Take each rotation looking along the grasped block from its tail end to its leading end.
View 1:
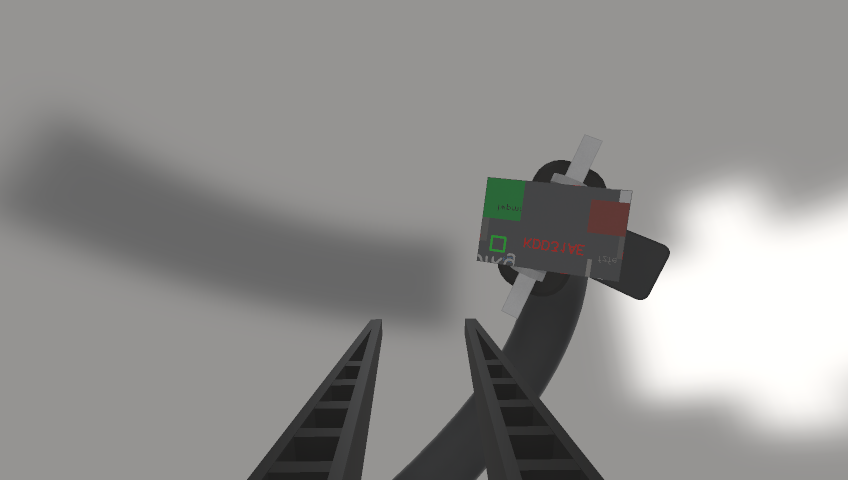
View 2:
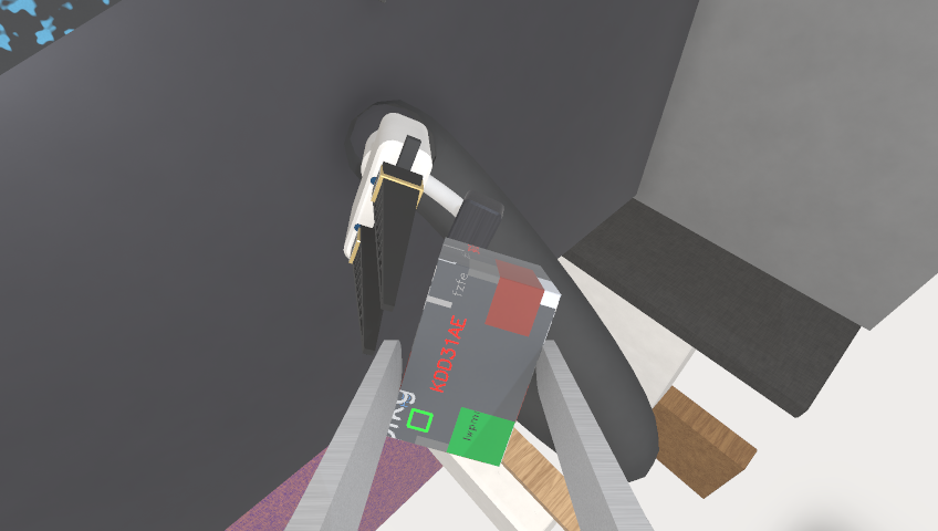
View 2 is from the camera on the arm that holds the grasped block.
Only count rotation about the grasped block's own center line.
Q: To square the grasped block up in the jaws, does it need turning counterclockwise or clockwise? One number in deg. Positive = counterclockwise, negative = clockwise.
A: 17
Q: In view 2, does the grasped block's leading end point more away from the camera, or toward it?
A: away
